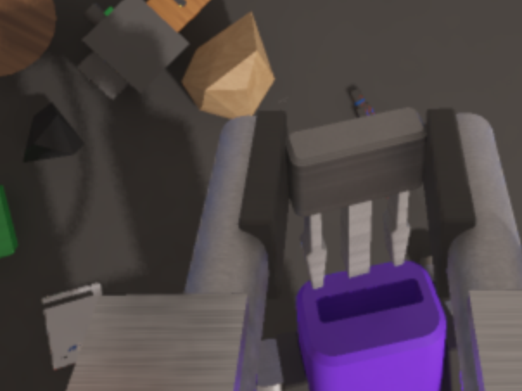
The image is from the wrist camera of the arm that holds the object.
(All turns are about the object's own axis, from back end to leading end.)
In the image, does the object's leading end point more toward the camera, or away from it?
away
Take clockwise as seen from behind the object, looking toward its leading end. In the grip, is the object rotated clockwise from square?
no
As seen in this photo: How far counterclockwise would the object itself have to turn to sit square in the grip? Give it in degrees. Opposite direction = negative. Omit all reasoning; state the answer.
-18
